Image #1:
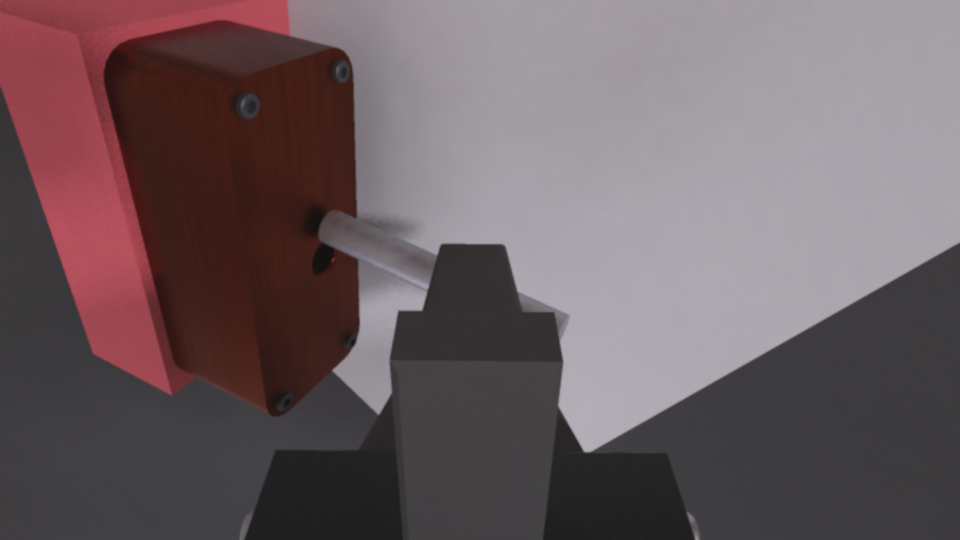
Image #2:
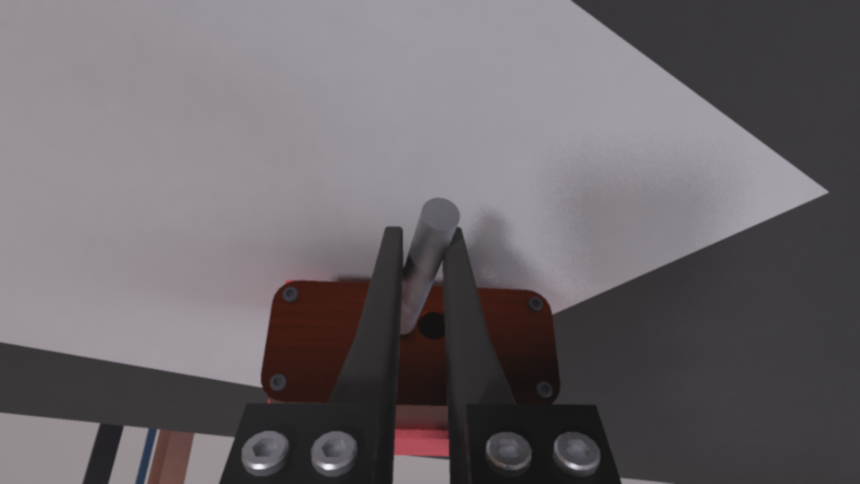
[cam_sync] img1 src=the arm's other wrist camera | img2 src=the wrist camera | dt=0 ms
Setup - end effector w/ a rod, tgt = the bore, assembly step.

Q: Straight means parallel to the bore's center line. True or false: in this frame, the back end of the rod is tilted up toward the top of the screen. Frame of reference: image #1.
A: False

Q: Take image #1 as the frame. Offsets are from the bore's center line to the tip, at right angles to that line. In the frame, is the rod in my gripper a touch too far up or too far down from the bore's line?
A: up

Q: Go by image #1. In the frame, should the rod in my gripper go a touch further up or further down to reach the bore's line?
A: down

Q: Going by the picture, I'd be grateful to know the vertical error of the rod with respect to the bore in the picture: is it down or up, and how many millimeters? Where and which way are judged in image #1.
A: Up, 7.7 mm

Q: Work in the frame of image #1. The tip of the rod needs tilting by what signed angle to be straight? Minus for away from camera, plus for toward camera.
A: -3°

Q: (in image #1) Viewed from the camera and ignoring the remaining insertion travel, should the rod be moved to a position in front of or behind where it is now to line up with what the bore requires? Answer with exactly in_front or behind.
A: behind
